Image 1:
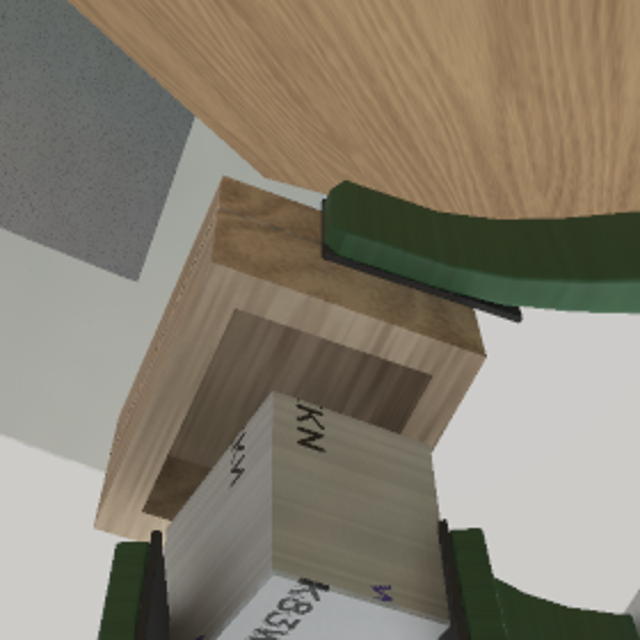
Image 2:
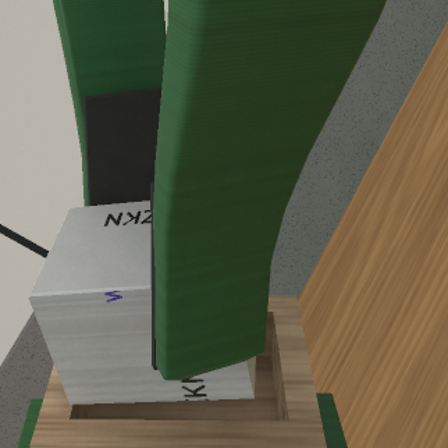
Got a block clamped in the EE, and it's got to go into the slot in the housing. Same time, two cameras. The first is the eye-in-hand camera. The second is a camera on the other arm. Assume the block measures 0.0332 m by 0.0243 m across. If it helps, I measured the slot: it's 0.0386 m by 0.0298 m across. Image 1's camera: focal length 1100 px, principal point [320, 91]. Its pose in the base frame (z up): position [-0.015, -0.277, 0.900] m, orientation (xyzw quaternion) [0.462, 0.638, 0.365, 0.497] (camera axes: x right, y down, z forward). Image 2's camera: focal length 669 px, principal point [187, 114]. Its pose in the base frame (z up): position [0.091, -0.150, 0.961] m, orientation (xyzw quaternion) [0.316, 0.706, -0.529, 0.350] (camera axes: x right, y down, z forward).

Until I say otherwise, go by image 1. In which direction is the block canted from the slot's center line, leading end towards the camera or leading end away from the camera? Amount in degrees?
11° towards

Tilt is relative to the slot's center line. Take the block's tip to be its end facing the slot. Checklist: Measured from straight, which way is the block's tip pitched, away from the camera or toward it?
The tip is pitched 11° toward the camera.

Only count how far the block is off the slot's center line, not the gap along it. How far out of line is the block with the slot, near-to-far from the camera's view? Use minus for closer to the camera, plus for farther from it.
+3 mm

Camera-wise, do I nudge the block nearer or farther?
nearer

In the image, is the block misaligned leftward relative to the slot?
No

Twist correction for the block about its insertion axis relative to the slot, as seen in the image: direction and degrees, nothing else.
counterclockwise 6°

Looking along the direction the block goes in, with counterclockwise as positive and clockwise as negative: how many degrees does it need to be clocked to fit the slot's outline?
6°

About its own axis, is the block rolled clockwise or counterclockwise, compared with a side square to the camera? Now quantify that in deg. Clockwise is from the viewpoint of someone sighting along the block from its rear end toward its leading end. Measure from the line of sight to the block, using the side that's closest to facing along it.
29° clockwise

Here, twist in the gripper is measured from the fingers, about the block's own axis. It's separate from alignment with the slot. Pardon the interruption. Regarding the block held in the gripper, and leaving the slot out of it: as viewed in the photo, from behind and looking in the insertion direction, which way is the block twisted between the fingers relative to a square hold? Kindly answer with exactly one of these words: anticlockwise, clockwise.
clockwise

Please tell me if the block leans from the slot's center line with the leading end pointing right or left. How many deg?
1° left

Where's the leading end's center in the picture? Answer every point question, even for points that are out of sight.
[294, 485]

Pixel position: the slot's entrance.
[283, 445]

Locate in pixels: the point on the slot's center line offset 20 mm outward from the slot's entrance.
[281, 552]

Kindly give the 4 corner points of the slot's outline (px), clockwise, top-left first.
[235, 308], [433, 375], [326, 568], [141, 512]

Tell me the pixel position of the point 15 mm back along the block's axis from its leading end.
[295, 584]

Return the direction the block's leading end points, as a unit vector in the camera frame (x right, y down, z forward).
[-0.03, -0.56, 0.83]

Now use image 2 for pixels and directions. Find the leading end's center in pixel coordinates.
[170, 349]

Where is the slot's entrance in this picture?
[181, 360]

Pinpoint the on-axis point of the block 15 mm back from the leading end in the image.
[153, 289]

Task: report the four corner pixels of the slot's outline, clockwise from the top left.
[95, 311], [273, 311], [289, 421], [69, 419]

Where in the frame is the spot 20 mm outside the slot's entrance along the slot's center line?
[179, 274]

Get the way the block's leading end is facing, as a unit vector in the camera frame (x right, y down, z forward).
[0.19, 0.88, 0.44]

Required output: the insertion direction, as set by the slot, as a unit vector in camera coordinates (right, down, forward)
[0.02, 0.93, 0.37]

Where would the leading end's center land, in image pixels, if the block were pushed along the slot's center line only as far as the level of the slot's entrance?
[170, 369]

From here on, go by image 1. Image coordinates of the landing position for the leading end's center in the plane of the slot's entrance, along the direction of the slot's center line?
[294, 461]
